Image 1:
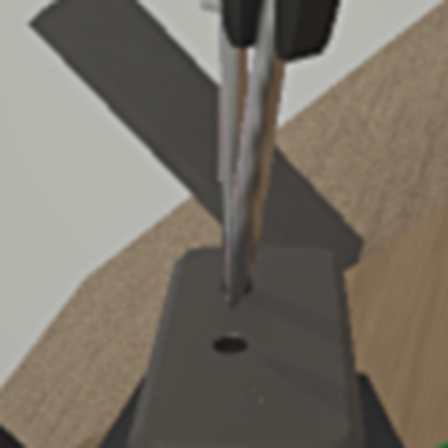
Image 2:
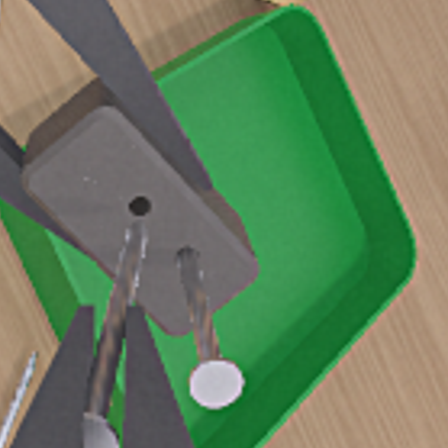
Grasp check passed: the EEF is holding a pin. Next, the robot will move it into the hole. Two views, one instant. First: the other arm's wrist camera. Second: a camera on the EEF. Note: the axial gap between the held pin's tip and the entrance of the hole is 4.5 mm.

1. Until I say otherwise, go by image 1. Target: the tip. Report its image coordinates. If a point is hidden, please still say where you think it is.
(232, 308)

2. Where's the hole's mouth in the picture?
(230, 343)

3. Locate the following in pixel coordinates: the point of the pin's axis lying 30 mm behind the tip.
(266, 84)

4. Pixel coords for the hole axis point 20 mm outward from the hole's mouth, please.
(228, 191)

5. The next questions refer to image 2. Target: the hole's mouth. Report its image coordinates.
(139, 207)

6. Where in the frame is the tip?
(140, 219)

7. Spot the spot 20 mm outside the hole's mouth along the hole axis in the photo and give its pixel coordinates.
(146, 256)

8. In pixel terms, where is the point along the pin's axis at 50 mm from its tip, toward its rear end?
(100, 385)

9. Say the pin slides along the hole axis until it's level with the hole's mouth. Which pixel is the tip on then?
(139, 209)

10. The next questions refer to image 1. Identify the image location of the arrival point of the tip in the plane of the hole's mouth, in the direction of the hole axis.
(233, 342)

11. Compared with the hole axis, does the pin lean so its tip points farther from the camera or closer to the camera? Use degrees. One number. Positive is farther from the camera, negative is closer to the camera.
6

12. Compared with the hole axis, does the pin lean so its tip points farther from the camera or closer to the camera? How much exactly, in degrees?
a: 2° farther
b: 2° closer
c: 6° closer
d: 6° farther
d

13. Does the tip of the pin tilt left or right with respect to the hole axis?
left

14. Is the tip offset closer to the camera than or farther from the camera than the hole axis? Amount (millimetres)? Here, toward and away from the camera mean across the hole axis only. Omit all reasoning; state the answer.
farther, 0.2 mm

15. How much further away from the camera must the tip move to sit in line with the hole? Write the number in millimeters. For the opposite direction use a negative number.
-0.2

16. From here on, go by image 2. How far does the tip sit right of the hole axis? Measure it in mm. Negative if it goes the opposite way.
-0.1
